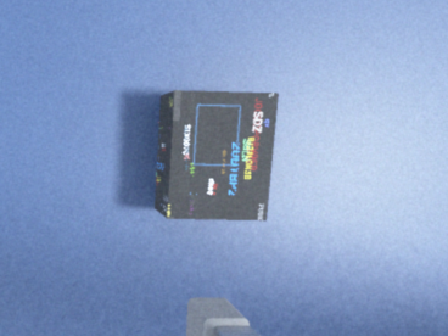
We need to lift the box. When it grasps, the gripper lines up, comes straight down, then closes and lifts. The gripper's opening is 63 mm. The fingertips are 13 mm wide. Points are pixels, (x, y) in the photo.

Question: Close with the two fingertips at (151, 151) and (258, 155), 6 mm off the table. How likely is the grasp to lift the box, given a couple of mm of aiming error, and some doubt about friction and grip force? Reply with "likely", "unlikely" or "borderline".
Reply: likely
